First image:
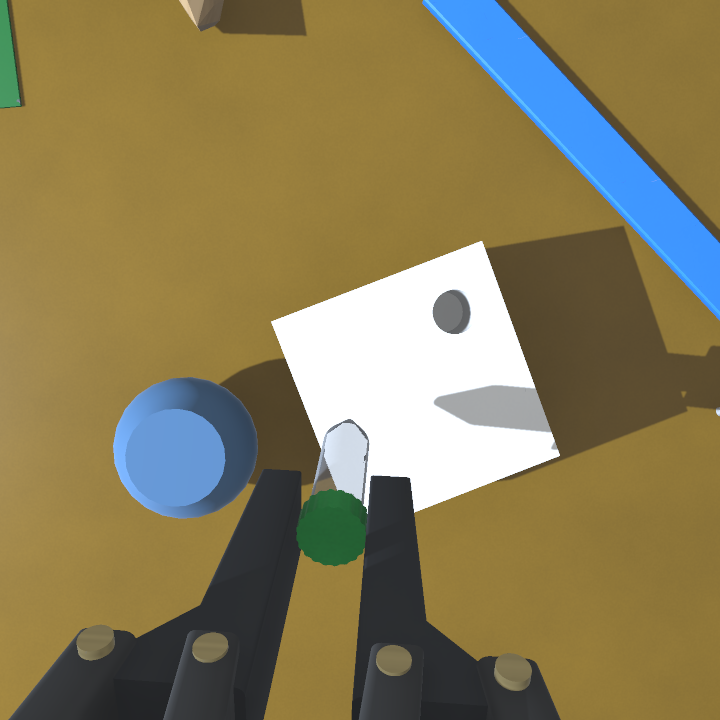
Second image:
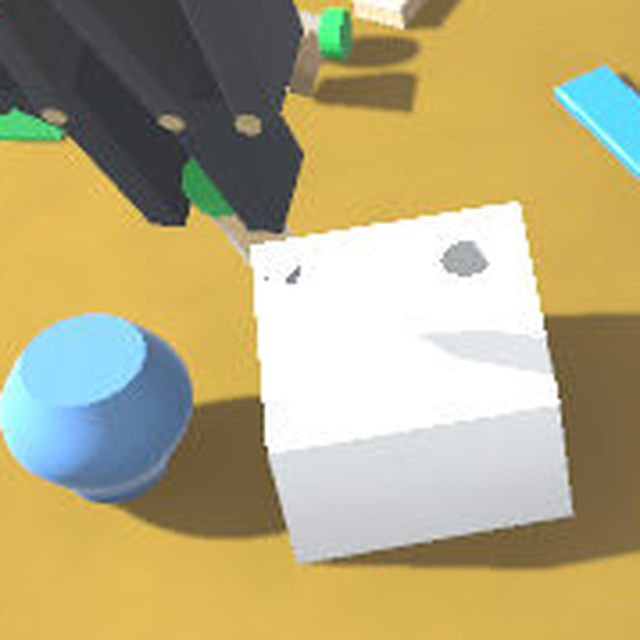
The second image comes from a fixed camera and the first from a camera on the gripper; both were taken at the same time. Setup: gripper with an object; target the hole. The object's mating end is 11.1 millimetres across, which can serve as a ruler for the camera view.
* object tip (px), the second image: [293, 278]
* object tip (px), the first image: [349, 423]
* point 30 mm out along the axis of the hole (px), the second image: [452, 160]
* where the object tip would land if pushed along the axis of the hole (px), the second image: [306, 334]
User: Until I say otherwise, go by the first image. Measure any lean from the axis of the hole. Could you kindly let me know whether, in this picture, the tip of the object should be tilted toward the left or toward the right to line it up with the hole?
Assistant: The tip should be tilted toward the left.
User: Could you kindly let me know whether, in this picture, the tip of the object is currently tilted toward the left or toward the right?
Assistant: The tip is tilted toward the right.
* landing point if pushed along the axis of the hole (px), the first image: [347, 413]
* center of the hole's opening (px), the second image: [467, 257]
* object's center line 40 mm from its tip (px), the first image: [334, 517]
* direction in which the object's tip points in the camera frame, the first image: [0.06, -0.38, 0.92]
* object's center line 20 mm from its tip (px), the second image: [260, 235]
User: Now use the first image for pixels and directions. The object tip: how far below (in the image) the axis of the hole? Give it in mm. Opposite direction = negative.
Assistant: 28.5
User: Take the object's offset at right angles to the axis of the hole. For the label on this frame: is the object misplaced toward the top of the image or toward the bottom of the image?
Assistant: Bottom
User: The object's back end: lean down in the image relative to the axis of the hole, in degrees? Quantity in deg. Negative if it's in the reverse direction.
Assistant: 18.5
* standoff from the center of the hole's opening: 17.5 mm
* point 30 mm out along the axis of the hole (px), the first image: [477, 311]
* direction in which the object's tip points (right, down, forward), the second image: [0.17, 0.45, 0.88]
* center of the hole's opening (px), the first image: [454, 311]
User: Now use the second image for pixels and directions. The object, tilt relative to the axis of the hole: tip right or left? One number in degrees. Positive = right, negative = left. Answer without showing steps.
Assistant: 12.4
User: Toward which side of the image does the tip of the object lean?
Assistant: Right
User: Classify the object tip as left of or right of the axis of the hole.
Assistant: left
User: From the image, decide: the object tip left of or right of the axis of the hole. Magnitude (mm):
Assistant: left, 38.6 mm
